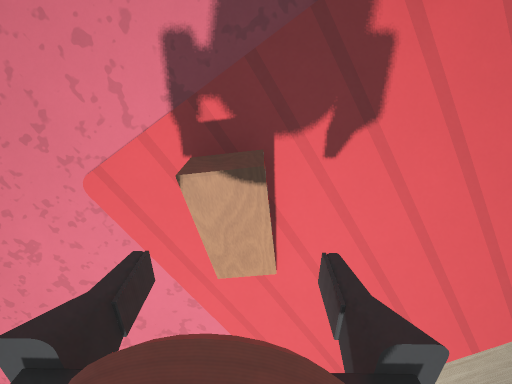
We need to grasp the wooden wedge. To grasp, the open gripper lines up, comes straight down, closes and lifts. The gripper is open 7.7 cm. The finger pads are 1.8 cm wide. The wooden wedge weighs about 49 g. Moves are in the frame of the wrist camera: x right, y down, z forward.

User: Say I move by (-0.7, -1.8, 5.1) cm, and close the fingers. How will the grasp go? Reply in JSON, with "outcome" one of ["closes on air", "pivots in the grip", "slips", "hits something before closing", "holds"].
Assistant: {"outcome": "holds"}
